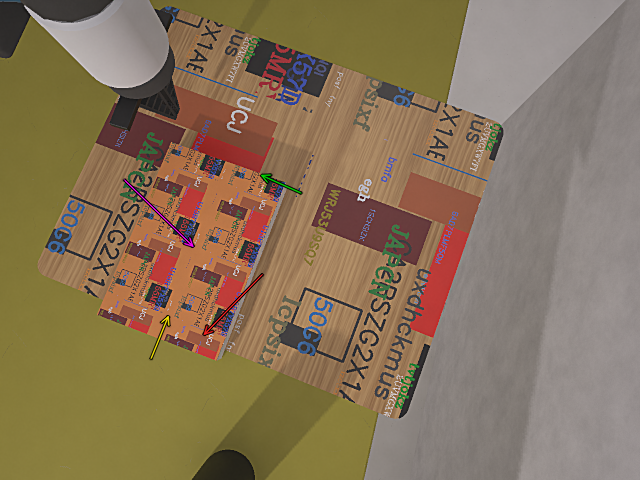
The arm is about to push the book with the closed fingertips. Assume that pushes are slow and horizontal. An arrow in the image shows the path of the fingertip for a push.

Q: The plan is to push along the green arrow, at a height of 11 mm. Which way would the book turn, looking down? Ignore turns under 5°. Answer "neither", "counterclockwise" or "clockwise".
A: counterclockwise

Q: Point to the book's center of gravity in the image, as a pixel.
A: (196, 248)
